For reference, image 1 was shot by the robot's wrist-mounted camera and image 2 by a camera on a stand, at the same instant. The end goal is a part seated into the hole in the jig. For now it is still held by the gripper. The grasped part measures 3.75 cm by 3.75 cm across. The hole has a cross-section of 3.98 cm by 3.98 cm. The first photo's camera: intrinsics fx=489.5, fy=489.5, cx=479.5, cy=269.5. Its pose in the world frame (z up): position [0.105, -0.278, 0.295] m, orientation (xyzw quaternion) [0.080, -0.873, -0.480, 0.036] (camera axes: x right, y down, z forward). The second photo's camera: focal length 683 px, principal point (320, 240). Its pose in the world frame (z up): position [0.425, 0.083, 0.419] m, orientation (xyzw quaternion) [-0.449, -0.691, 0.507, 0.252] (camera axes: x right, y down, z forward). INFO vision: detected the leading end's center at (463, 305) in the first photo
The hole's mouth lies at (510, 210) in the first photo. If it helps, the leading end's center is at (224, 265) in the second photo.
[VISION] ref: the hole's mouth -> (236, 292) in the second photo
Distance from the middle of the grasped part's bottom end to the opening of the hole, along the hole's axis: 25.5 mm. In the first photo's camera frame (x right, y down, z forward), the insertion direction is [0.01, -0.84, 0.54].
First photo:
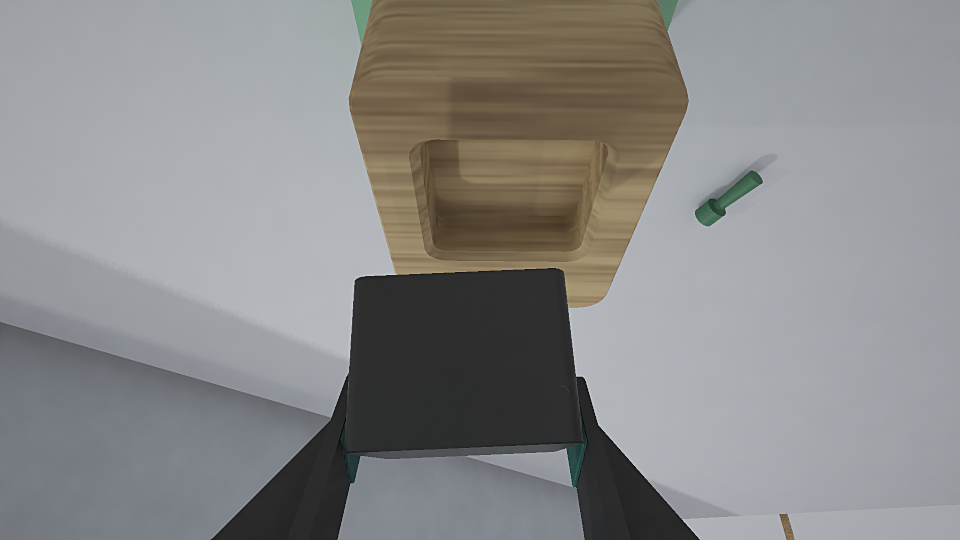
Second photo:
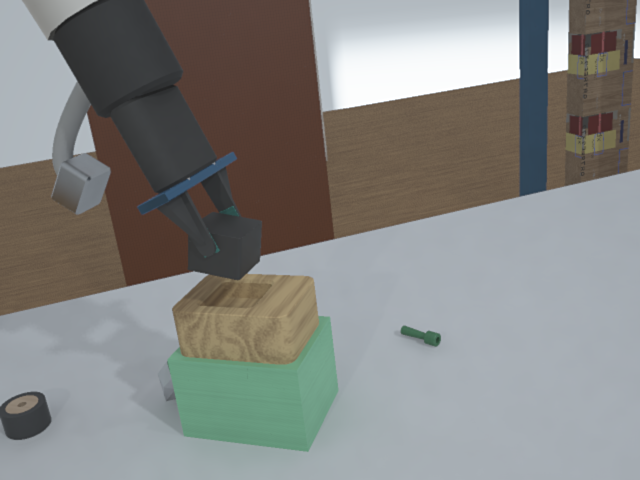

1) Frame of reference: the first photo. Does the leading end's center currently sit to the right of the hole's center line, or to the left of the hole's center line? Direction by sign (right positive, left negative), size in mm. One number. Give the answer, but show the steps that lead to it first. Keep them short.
Leading end at (463, 305), hole at (510, 210)
Gap along the axis ≈ 25.5 mm
Pushed straight in, it lands at (467, 210)
Its miss has a component of 42.9 px left
Scale that way ≈ 4.21 px/mm
Offset = 42.9 / 4.21 = 10.2 mm
Answer: -10.2

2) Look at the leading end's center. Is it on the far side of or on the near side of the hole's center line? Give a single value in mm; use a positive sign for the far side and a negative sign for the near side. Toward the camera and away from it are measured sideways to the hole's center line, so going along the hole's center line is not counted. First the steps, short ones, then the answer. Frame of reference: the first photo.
The first photo: leading end at (463, 305), hole at (510, 210)
The second photo: leading end at (224, 265), hole at (236, 292)
Let g be the gap along the axis, d the offset away from the first photo's camera, and s the offset to the right in the first photo
s ≈ -10.2 mm
In the first photo it looks 19.5 mm out along the axis: 0.77 g + 0.63 d + 0.04 s = 19.5
In the second photo it looks 19.5 mm out along the axis: 0.91 g - 0.19 d + 0.36 s = 19.5
Solving: g = 25.5 mm, d = 0.4 mm
Answer: 0.4

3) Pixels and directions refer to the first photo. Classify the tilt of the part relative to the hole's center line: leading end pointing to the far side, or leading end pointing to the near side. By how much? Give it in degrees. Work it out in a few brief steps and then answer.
If it were straight, the part would be seen about 62° from end-on
It's seen about 72° from end-on
Its tail end leans 72 - 62 = 10° to the far side, so its leading end points to the near side
Answer: Near side, 10°

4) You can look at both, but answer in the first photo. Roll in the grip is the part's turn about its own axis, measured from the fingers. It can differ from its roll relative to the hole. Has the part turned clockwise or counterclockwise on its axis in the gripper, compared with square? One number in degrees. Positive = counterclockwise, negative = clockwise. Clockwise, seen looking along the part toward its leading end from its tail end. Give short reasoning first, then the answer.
Across its leading end, its midline runs from (374, 309) to (552, 301)
Square in the fingers, that would run from (373, 308) to (552, 302)
So it's rolled about 2° counterclockwise
Answer: 2

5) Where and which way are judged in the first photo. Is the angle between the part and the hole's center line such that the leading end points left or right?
Left

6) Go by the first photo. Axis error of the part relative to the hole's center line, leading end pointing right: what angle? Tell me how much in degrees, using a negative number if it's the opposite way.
-3
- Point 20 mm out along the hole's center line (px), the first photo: (511, 282)
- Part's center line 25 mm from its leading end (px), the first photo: (467, 430)
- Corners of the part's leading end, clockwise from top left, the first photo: (351, 276), (566, 266), (543, 326), (390, 332)
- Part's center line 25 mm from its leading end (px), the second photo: (225, 230)
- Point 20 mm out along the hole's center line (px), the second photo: (231, 266)
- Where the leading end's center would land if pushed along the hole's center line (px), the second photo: (230, 299)

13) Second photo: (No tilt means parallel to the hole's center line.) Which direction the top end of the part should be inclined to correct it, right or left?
It should be inclined to the left.

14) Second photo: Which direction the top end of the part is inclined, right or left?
It is inclined to the right.
